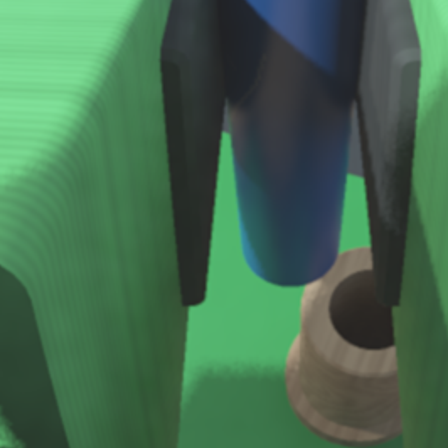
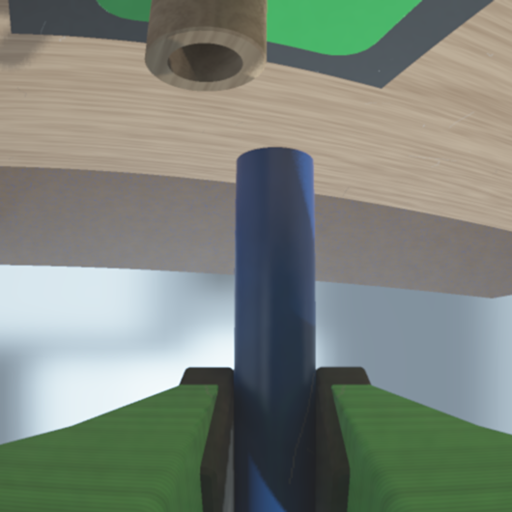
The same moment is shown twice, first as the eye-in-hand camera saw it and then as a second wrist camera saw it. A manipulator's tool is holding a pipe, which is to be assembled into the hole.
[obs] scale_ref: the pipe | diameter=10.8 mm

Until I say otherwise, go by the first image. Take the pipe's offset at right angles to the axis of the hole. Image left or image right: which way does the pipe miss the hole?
Image left
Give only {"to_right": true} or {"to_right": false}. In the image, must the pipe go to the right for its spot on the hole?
{"to_right": true}
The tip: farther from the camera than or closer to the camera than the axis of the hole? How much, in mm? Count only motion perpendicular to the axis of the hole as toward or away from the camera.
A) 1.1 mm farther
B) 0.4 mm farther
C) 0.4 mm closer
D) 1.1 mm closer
A
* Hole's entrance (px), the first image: (373, 309)
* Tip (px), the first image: (290, 242)
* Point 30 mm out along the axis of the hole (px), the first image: (396, 201)
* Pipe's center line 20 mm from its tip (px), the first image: (290, 154)
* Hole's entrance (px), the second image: (205, 63)
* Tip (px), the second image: (274, 162)
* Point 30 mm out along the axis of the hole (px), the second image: (197, 259)
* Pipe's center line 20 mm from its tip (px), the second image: (274, 302)
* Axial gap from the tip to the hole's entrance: 15.5 mm
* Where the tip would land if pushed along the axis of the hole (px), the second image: (274, 70)
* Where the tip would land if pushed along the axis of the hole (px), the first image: (290, 293)
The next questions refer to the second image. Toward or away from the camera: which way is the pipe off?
Away from the camera
